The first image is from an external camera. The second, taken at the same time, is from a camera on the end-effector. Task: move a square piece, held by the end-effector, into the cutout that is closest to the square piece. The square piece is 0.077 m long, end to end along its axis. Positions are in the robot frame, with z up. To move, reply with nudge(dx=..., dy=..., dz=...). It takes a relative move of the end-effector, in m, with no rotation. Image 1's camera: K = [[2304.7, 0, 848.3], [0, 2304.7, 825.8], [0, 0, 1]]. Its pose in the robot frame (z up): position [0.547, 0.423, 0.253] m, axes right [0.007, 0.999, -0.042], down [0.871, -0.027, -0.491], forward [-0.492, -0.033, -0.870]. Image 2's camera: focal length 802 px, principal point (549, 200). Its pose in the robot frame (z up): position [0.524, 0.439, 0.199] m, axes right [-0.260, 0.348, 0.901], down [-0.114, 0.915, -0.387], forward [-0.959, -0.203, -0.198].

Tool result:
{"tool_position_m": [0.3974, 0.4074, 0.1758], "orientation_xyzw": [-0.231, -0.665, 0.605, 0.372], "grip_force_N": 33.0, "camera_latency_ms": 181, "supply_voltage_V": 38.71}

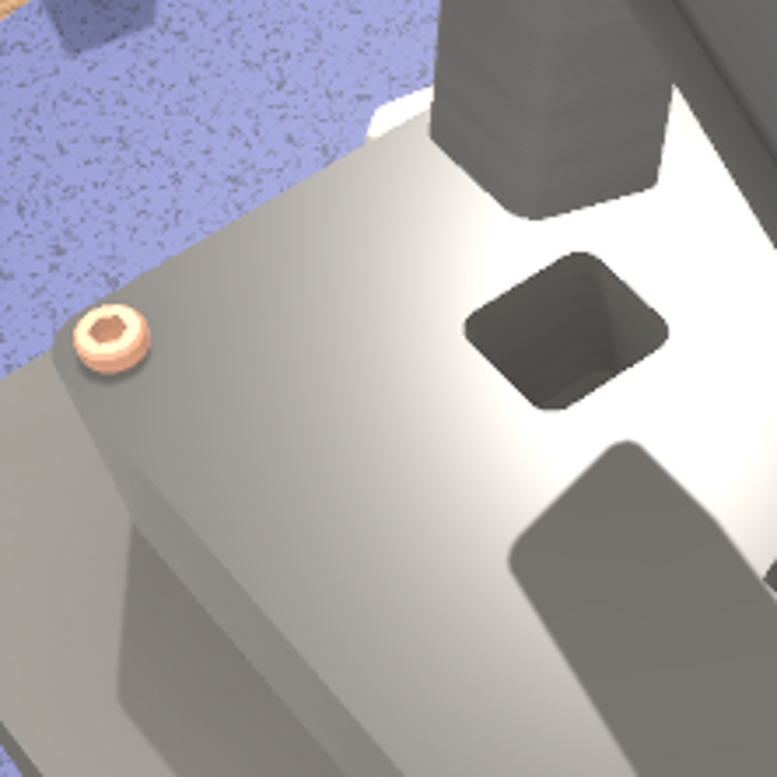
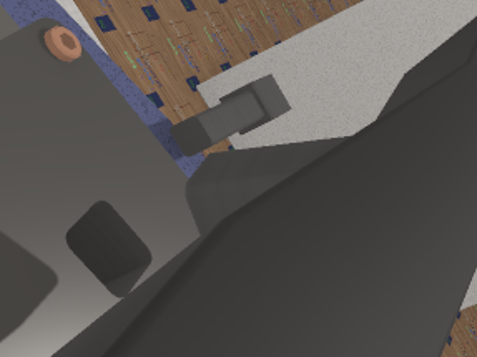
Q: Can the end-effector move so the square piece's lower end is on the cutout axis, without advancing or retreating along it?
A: nudge(dx=-0.0024, dy=-0.0018, dz=0.0000)

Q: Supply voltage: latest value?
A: 38.71 V
